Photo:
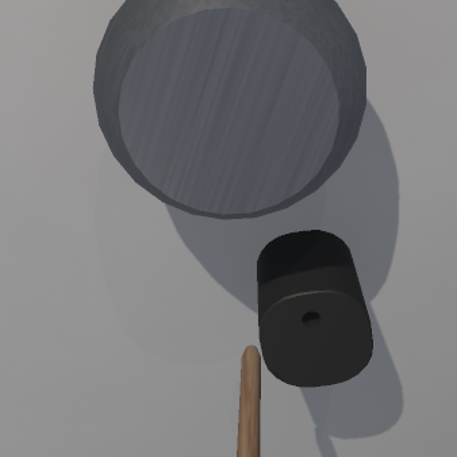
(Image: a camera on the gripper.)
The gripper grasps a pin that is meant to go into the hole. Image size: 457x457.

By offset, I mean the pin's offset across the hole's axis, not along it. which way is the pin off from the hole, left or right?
left

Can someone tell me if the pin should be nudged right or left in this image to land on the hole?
It should be nudged right.

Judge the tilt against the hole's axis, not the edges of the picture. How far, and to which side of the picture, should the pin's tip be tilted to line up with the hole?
2° to the left
